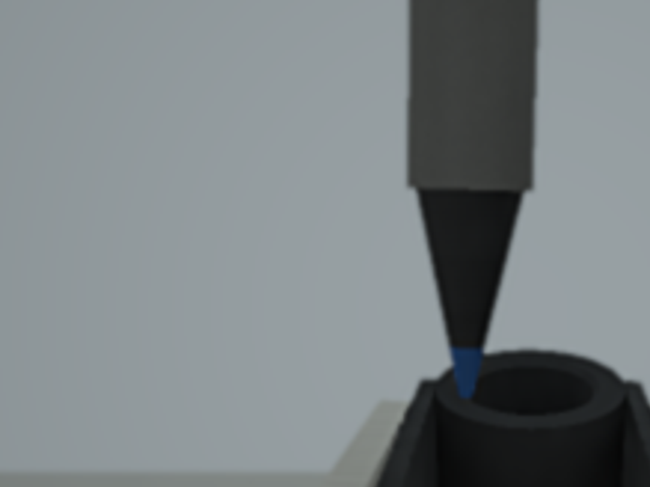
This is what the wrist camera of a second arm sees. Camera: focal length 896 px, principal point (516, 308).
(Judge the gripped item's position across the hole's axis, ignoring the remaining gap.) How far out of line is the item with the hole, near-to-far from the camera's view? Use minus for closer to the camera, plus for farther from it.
-3.9 mm
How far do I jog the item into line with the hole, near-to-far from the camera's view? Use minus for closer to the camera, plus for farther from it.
+3.9 mm
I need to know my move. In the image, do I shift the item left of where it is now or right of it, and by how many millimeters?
Right of it, 7.9 mm
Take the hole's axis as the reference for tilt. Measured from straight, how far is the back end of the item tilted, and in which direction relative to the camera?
13°, away from the camera
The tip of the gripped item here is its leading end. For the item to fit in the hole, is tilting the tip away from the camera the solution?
Yes
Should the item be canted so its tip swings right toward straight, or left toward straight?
Right
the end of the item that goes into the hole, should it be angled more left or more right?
right
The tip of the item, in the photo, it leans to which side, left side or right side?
left
